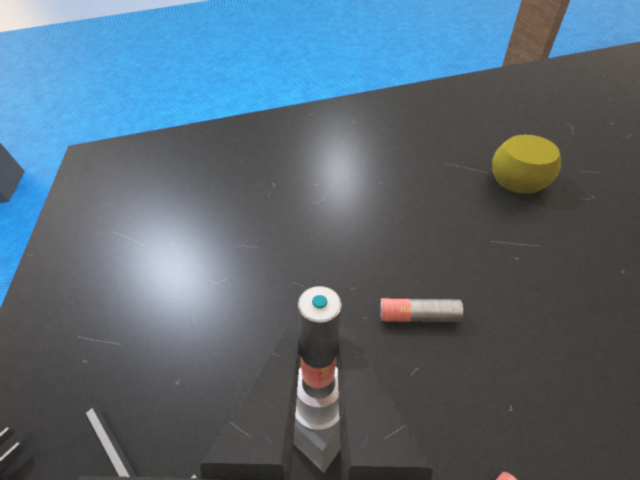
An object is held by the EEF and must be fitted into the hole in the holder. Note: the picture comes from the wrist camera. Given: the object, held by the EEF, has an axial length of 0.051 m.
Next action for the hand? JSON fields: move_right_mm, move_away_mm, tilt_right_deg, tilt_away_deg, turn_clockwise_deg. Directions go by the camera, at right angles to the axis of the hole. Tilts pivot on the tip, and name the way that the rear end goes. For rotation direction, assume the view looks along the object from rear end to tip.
{"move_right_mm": 0.3, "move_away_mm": -1.2, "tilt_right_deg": 0, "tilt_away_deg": 2, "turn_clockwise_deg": 0}
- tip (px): [318, 371]
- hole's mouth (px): [318, 381]
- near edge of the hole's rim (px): [318, 398]
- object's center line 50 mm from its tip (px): [319, 302]
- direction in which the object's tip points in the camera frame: [-0.01, 0.72, 0.70]
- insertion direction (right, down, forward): [-0.01, 0.74, 0.68]

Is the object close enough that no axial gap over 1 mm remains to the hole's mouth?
no
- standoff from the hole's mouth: 6.5 mm
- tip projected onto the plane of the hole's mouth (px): [318, 379]
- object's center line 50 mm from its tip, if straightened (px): [319, 299]
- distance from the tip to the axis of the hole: 1.3 mm
